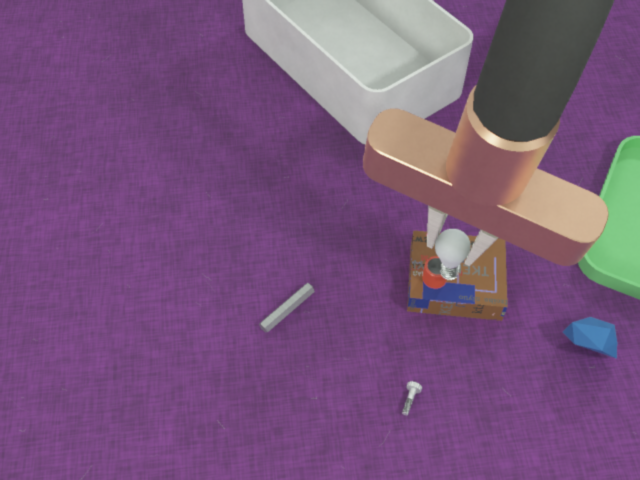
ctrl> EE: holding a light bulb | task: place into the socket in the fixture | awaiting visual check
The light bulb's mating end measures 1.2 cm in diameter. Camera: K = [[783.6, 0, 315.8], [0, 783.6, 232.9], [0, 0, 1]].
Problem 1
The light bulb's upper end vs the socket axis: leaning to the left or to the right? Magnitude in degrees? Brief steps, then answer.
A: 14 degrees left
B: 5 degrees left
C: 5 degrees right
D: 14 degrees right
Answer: Bottom at (449, 273)
30 mm back along its center line: (453, 241)
If it were straight, that would be at (456, 247)
The difference has a component of 4.2 px to the left
At about 1.61 px/mm, that's 4.2 / 1.61 = 2.6 mm
Its upper end leans asin(2.6 / 30) = 5° that way, so its bottom points to the right
Final answer: B

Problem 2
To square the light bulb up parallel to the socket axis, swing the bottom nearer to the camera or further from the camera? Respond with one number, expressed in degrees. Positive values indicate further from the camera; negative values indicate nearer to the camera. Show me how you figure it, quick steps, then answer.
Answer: If it were straight, the light bulb would be seen about 34° from end-on
It's seen about 42° from end-on
Its upper end leans 42 - 34 = 8° further from the camera, so its bottom points nearer to the camera
Final answer: +8

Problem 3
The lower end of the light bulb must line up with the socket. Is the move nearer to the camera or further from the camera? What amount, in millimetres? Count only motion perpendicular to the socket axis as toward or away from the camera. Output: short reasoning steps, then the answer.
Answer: Bottom at (449, 273), socket at (437, 266)
Gap along the axis ≈ 4.1 mm
Pushed straight in, it lands at (448, 276)
Its miss has a component of 7.6 px nearer to the camera
Scale that way ≈ 1.25 px/mm
Offset = 7.6 / 1.25 = 6.1 mm
Final answer: 6.1 mm further
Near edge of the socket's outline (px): (435, 274)
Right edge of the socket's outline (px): (447, 268)
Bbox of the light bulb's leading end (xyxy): [440, 267, 458, 280]
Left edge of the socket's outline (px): (427, 263)
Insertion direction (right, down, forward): [0.00, 0.58, 0.82]
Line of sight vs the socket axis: 34 degrees
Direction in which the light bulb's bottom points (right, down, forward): [0.04, 0.70, 0.71]
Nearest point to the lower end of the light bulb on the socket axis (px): (438, 262)
